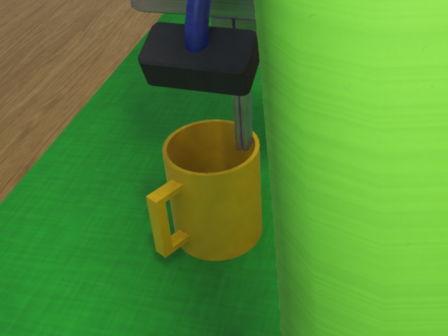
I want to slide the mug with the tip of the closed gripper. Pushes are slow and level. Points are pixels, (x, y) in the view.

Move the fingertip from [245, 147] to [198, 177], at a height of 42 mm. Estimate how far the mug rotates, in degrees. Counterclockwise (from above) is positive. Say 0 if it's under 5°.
22
